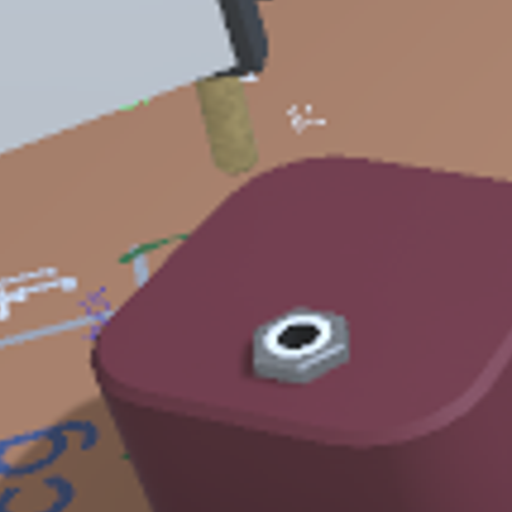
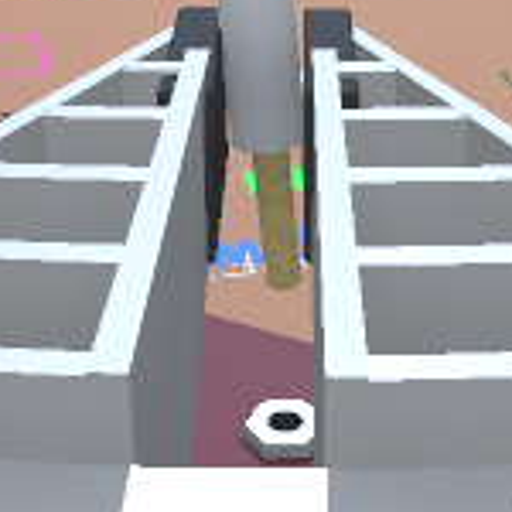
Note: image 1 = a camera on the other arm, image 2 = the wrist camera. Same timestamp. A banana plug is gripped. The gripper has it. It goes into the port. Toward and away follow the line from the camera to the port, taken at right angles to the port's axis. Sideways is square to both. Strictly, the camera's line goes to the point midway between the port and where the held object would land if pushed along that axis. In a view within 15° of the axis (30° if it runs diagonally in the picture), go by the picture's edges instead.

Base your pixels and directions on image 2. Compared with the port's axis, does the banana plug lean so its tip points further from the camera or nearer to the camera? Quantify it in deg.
3.0 deg nearer
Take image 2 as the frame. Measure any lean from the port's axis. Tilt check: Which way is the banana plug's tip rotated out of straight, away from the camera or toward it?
The tip is rotated 3.0° toward the camera.
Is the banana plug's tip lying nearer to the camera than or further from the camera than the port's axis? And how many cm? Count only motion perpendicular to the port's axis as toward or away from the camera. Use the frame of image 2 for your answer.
0.08 cm nearer
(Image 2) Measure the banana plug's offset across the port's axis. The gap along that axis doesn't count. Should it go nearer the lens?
No
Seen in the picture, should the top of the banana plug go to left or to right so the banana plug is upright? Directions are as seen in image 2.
right
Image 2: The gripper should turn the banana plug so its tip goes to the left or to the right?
So the tip goes to the left.
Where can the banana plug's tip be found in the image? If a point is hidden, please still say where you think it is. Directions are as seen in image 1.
(237, 166)
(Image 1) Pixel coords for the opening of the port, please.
(298, 336)
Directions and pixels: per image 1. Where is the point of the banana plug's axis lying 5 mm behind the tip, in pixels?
(226, 117)
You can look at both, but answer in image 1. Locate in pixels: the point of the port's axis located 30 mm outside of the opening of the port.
(217, 73)
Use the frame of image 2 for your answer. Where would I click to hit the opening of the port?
(285, 421)
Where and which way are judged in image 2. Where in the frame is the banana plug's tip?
(284, 284)
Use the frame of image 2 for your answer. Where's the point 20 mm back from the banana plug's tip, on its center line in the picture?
(267, 122)
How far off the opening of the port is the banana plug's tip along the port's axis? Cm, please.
2.03 cm
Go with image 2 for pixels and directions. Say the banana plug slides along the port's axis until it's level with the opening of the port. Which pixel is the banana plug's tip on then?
(284, 425)
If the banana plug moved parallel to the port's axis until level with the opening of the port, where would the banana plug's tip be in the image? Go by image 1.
(290, 336)
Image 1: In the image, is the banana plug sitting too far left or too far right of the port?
Left
